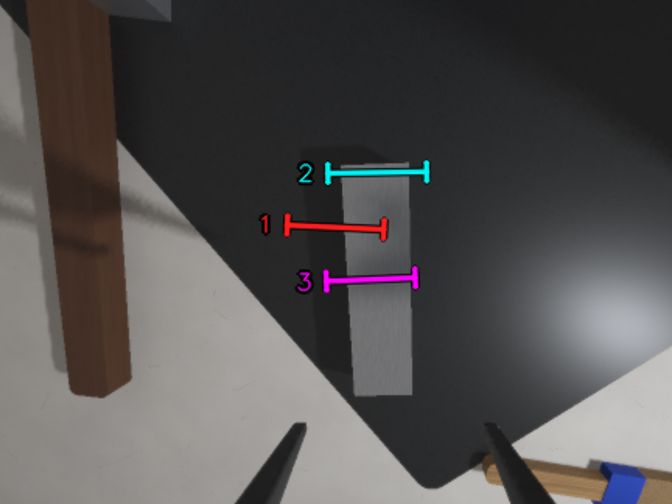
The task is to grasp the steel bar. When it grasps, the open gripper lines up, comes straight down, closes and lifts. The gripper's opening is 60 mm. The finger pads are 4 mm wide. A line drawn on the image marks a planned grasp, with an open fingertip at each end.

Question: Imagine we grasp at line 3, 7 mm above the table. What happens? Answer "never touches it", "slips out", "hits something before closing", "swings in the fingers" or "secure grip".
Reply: secure grip
